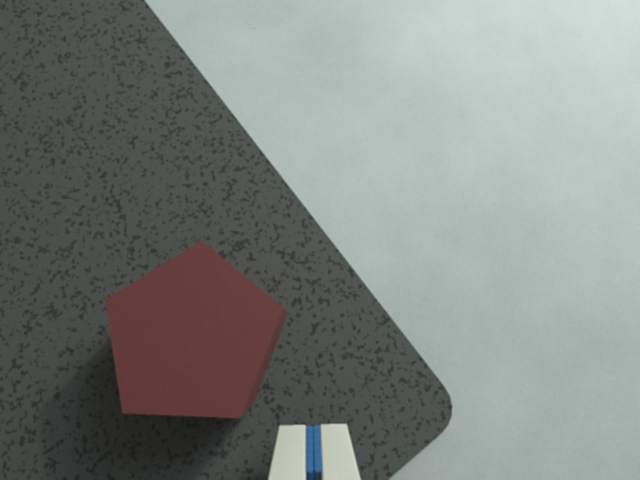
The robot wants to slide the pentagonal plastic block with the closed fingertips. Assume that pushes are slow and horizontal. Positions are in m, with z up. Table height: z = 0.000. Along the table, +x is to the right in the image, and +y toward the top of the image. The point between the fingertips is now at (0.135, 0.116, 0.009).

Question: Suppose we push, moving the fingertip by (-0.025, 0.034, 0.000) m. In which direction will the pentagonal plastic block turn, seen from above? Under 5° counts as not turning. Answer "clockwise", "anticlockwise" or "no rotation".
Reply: anticlockwise

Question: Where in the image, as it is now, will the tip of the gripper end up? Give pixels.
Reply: (240, 336)

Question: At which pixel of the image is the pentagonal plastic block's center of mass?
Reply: (202, 333)
